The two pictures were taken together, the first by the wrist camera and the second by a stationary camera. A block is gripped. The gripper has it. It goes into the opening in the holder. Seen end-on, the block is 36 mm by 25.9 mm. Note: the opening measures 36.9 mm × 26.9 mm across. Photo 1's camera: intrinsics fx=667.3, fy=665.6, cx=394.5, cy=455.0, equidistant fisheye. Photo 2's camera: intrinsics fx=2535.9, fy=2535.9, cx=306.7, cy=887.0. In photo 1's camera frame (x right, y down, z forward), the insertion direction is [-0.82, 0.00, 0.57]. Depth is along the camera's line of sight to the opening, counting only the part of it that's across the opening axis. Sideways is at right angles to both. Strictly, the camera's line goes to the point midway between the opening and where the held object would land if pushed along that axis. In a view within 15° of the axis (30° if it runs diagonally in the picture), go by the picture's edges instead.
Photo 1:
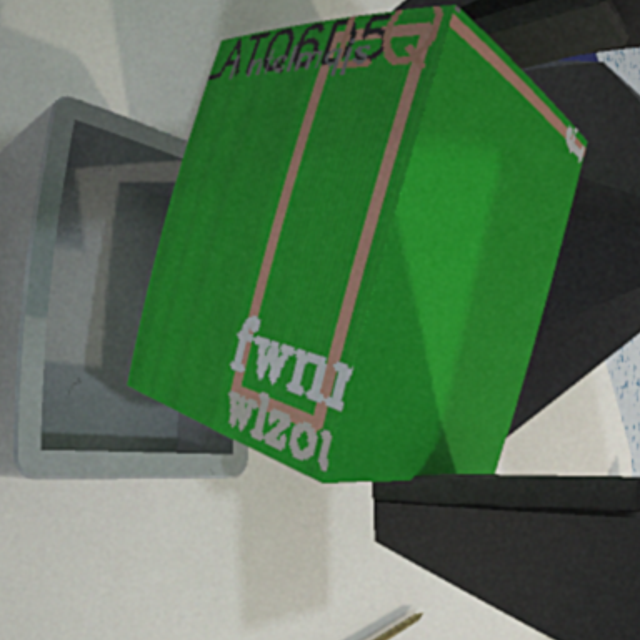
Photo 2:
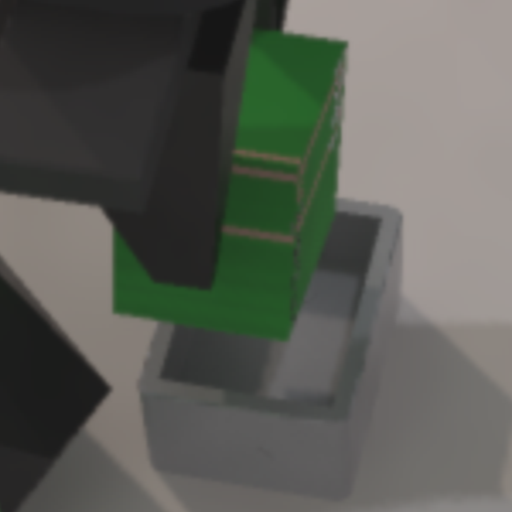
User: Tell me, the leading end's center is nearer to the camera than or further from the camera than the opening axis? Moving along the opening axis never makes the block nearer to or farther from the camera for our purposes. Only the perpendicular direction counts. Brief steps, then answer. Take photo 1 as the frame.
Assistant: Photo 1: leading end at [264, 236], opening at [153, 294]
Photo 2: leading end at [227, 261], opening at [272, 297]
Let g be the gap along the axis, d the offset away from photo 1's camera, and s the offset downward in photo 1
s ≈ -2.5 mm
In photo 1 it looks 13.4 mm out along the axis: 0.59 g + 0.81 d + 0.02 s = 13.4
In photo 2 it looks 5.6 mm out along the axis: 0.63 g - 0.14 d + 0.77 s = 5.6
Solving: g = 13.5 mm, d = 6.8 mm
Final answer: Further

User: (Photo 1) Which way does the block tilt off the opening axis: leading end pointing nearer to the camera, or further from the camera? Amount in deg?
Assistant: Further, 9°

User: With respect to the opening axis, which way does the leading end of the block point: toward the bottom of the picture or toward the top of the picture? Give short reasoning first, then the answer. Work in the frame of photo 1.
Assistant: Leading end at [264, 236]
20 mm back along its center line: [407, 260]
If it were straight, that would be at [419, 194]
The difference has a component of 61.1 px toward the bottom of the picture
At about 10.84 px/mm, that's 61.1 / 10.84 = 5.6 mm
Its back end leans asin(5.6 / 20) = 16° that way, so its leading end points toward the top of the picture
Final answer: Up

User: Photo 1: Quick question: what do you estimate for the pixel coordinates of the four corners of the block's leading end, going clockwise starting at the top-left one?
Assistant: [221, 40], [379, 127], [305, 400], [126, 385]

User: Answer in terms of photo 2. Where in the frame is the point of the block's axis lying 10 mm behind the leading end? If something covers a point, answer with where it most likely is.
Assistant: [229, 201]

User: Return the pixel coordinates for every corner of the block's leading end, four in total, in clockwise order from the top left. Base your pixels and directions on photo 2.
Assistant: [170, 186], [335, 212], [288, 342], [112, 313]

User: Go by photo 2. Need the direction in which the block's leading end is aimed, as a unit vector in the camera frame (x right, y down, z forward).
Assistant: [-0.06, 0.69, 0.72]

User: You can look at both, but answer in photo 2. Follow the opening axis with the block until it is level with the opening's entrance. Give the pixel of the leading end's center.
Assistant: [232, 318]

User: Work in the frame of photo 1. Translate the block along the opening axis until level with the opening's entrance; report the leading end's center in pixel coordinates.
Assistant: [189, 260]

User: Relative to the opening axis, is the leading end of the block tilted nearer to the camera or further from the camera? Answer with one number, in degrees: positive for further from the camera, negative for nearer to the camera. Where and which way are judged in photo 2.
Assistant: -18

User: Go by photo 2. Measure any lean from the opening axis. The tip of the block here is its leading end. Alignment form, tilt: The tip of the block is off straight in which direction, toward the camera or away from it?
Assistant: The tip is off straight by 18° toward the camera.
